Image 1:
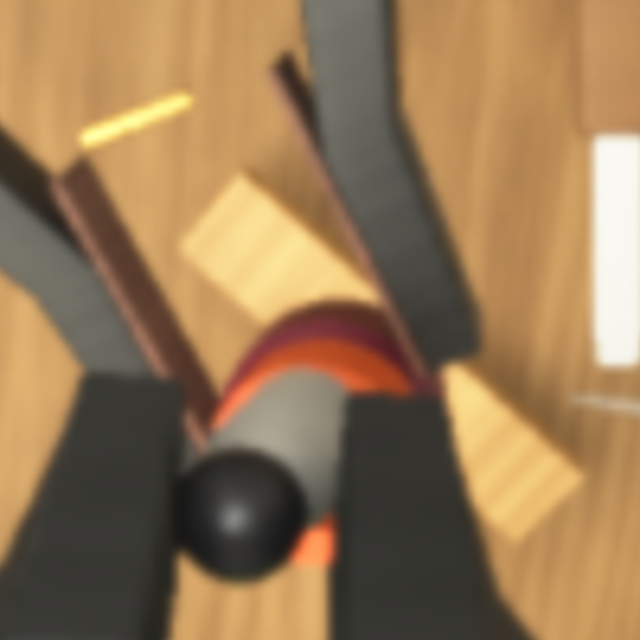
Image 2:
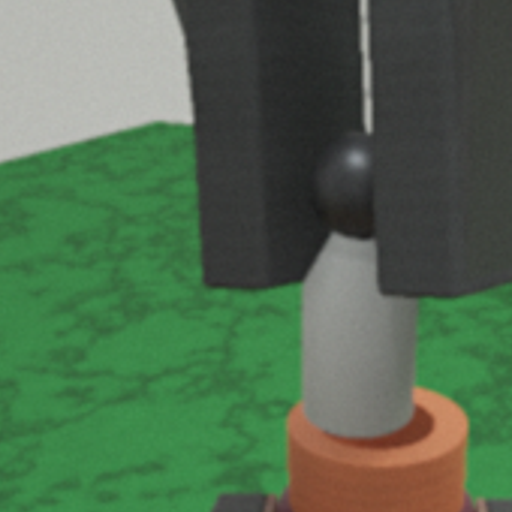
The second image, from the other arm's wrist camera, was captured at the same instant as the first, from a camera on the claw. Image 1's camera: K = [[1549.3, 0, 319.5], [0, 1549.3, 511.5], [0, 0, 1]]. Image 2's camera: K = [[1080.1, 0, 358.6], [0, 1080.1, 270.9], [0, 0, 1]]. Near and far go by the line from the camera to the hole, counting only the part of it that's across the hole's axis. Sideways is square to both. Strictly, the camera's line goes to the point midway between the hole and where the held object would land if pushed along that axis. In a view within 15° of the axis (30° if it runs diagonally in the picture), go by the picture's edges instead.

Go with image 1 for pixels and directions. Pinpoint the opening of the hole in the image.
(312, 467)

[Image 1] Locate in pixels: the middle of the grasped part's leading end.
(305, 430)

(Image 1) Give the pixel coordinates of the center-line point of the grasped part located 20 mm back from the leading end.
(258, 491)

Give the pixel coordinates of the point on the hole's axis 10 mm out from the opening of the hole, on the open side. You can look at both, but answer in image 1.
(295, 502)

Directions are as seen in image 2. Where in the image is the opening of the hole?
(377, 421)

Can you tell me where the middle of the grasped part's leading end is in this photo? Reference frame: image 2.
(358, 411)

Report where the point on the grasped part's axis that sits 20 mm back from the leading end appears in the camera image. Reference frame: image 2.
(361, 246)

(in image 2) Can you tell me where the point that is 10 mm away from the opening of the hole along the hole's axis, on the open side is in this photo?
(378, 343)

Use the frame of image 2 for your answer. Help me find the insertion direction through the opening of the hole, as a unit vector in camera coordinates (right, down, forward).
[-0.01, 0.94, 0.33]

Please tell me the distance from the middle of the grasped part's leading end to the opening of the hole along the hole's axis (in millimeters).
3.6

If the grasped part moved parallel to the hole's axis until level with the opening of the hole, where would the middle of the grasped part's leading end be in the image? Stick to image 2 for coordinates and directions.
(357, 439)

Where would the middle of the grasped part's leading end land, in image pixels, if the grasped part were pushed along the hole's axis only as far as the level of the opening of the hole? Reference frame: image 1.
(311, 418)

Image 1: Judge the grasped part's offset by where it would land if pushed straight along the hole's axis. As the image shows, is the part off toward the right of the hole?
No

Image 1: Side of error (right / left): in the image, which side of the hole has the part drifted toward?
Left

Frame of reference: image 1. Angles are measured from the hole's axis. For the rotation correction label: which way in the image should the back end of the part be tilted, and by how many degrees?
Right, 3°

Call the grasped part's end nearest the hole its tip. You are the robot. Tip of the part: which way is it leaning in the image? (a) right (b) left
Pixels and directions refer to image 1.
a

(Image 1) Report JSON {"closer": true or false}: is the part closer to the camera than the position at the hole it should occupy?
{"closer": true}

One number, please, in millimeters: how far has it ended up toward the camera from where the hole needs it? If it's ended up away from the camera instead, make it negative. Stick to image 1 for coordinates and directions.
+4.5 mm

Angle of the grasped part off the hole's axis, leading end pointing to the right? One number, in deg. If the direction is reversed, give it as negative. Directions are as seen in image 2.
-1
